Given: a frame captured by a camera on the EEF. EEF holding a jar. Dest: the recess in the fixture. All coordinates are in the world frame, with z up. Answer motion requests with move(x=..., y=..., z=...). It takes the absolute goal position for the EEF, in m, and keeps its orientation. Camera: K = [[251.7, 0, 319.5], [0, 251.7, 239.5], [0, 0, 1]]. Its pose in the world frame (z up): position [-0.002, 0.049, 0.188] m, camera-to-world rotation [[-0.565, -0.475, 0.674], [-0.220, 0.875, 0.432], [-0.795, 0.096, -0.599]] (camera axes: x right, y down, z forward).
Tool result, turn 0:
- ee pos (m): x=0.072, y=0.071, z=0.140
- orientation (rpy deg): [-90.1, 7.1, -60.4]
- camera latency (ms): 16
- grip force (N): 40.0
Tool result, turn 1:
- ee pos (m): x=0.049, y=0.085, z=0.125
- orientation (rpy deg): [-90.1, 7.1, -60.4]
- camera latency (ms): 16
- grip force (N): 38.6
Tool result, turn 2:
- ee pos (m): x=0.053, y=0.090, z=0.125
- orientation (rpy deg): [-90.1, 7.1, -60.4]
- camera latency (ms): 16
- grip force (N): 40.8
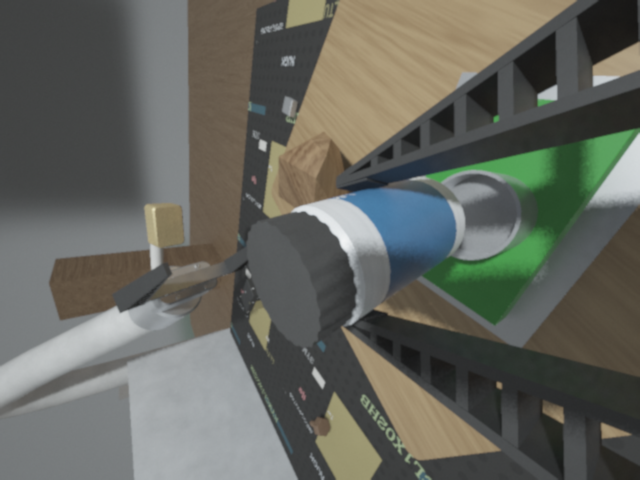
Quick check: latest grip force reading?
40.8 N

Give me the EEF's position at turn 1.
x=0.049, y=0.085, z=0.125
